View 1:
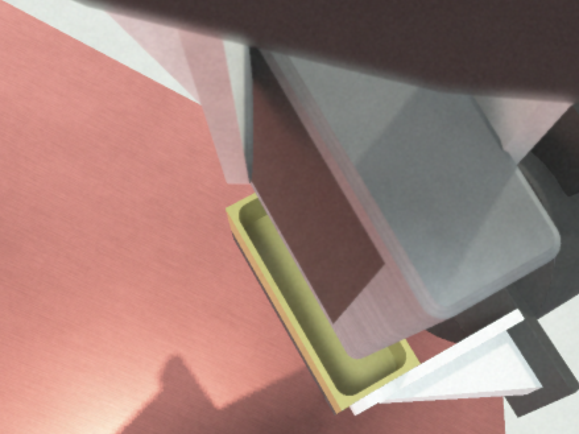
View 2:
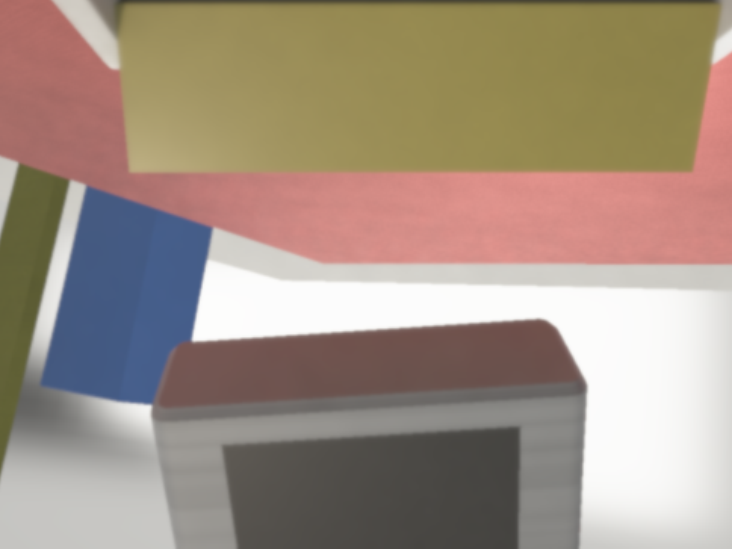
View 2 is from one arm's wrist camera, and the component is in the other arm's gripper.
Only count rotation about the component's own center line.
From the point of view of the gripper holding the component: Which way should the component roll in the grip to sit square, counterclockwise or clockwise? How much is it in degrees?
29° clockwise
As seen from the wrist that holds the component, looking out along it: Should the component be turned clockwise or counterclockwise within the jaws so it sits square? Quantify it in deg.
29° clockwise
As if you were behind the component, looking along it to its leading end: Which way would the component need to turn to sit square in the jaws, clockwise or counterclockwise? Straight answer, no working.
clockwise
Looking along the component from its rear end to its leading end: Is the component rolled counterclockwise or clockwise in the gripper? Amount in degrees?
29° counterclockwise
